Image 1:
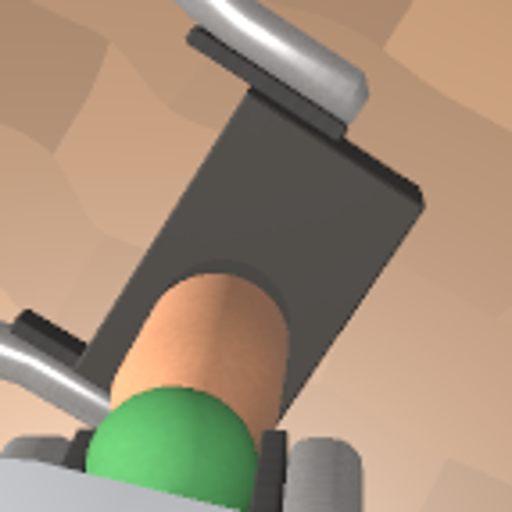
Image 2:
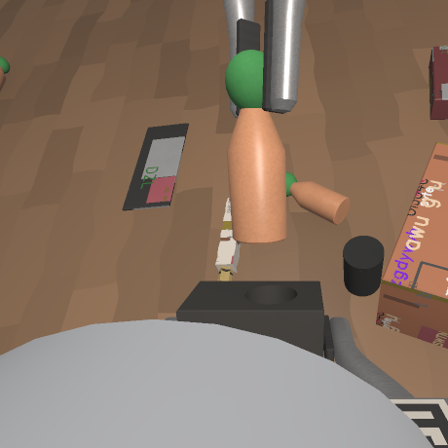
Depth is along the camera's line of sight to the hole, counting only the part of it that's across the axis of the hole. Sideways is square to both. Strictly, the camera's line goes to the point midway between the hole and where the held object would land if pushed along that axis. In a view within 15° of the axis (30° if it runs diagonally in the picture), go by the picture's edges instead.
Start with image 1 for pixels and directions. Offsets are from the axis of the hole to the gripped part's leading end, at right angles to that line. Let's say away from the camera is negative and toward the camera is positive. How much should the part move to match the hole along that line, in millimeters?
-2.8 mm

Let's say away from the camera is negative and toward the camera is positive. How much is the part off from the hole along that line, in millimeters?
+2.8 mm

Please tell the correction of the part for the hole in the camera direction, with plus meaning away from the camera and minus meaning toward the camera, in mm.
+2.8 mm
